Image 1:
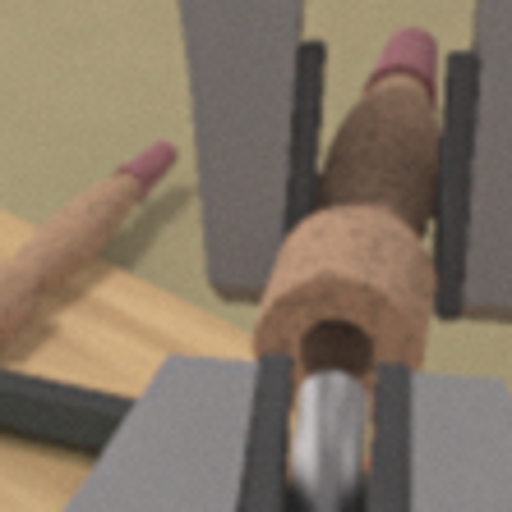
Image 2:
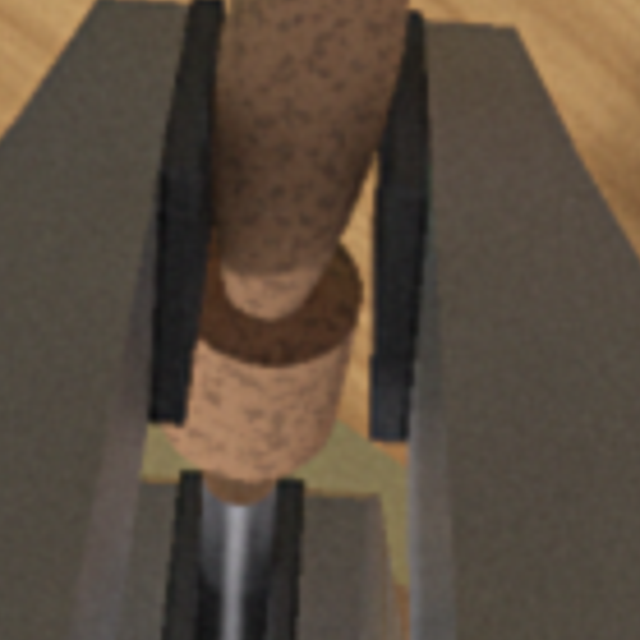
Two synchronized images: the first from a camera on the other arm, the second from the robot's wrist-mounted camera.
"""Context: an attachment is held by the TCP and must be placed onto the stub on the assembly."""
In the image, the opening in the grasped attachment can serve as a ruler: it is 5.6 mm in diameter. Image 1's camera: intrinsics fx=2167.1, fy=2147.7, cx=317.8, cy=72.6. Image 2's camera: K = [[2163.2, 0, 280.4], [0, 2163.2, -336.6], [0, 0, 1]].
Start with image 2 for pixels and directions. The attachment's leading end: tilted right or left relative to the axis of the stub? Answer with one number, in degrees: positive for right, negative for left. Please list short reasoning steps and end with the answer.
Leading end at (244, 399)
30 mm back along its center line: (301, 96)
If it were straight, that would be at (261, 87)
The difference has a component of 40.5 px right
At about 16.92 px/mm, that's 40.5 / 16.92 = 2.4 mm
Its rear end leans asin(2.4 / 30) = 5° that way, so its leading end points left
So: -5
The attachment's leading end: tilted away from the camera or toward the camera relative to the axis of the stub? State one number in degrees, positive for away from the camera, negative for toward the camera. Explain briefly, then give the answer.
If it were straight, the attachment would be seen about 36° from end-on
It's seen about 35° from end-on
Its rear end leans 36 - 35 = 1° toward the camera, so its leading end points away from the camera
So: 1
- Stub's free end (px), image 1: (332, 406)
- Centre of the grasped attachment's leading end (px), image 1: (336, 352)
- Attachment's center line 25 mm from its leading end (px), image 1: (371, 216)
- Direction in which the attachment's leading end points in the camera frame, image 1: [-0.12, 0.33, -0.94]
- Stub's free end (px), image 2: (240, 472)
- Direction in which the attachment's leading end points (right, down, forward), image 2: [-0.12, 0.80, 0.59]
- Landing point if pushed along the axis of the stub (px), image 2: (240, 472)
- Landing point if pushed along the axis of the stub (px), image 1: (333, 406)
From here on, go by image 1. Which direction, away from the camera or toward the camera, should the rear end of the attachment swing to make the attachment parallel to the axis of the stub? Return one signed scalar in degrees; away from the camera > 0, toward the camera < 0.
1
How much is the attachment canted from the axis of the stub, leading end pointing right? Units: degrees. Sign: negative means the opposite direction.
-5
